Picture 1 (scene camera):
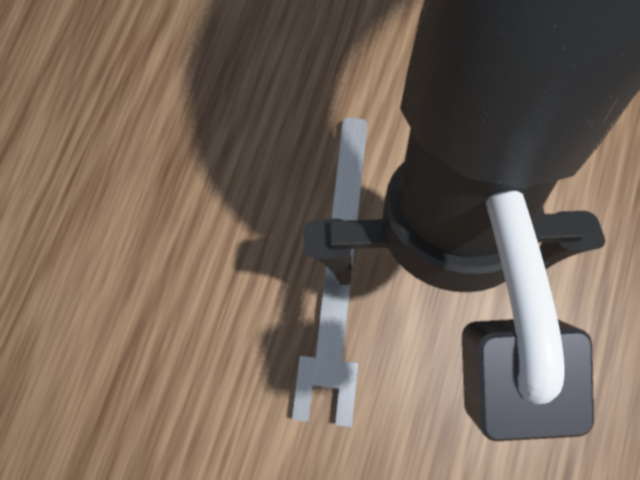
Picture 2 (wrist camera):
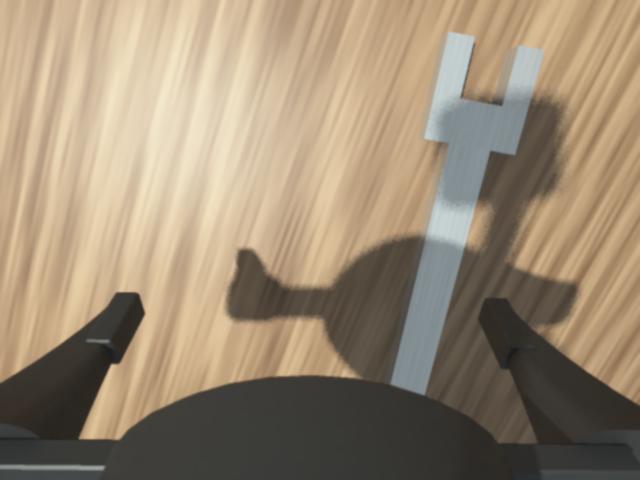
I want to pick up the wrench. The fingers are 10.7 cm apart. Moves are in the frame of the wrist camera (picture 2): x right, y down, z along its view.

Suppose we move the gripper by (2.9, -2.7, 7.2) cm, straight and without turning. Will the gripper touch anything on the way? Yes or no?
Yes

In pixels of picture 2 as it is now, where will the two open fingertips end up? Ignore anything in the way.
(267, 226) and (480, 230)

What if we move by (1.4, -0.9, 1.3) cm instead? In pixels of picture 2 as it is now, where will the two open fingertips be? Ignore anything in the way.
(200, 271) and (505, 276)

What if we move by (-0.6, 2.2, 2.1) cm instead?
(153, 352) and (441, 356)

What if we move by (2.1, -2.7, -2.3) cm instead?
(185, 210) and (597, 218)
